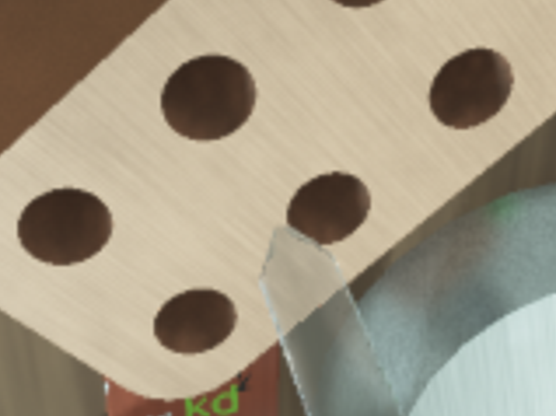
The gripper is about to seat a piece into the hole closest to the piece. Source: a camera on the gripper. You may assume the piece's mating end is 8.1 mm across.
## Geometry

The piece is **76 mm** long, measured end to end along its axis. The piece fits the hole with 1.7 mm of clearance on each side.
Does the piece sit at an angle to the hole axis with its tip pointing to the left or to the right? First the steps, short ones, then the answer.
Tip at [281, 232]
20 mm back along its center line: [332, 358]
If it were straight, that would be at [338, 354]
The difference has a component of 7.1 px to the left
At about 10.58 px/mm, that's 7.1 / 10.58 = 0.7 mm
Its back end leans asin(0.7 / 20) = 2° that way, so its tip points to the right
=> Right
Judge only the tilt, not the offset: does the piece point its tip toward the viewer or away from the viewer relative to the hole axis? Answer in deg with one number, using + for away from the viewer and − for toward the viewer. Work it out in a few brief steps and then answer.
Tip at [281, 232]
20 mm back along its center line: [332, 358]
If it were straight, that would be at [338, 354]
The difference has a component of 1.7 px away from the viewer
At about 7.48 px/mm, that's 1.7 / 7.48 = 0.2 mm
Its back end leans asin(0.2 / 20) = 1° that way, so its tip points toward the viewer
=> -1
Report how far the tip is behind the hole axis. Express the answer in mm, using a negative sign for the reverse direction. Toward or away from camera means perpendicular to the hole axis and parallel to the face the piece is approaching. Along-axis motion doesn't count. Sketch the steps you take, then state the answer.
Tip at [281, 232], hole at [209, 98]
Gap along the axis ≈ 25.6 mm
Pushed straight in, it lands at [224, 108]
Its miss has a component of 15.4 px away from the viewer
Scale that way ≈ 7.33 px/mm
Offset = 15.4 / 7.33 = 2.1 mm
=> 2.1
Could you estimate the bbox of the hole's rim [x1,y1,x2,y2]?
[160, 54, 256, 141]
